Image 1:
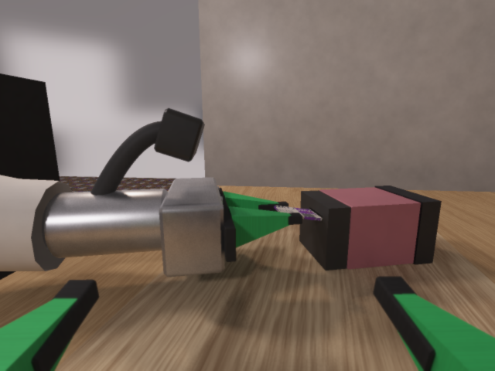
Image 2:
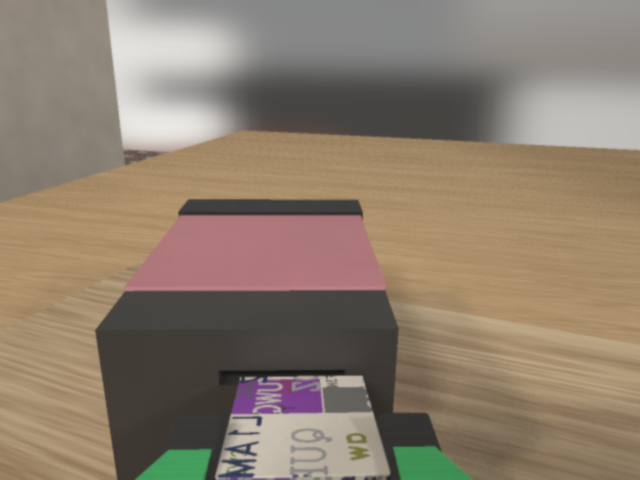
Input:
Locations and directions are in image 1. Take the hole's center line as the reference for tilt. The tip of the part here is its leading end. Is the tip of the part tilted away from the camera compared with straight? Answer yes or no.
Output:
yes
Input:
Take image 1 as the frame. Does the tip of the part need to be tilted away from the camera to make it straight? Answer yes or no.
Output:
no
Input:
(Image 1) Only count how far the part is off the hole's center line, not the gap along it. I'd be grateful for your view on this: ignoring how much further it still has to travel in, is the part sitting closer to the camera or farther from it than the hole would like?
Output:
closer
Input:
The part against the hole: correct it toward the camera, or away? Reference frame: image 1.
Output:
away
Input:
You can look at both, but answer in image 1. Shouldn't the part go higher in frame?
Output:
Yes
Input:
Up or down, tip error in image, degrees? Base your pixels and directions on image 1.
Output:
Down 9°
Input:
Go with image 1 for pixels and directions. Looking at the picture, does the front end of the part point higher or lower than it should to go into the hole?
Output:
lower
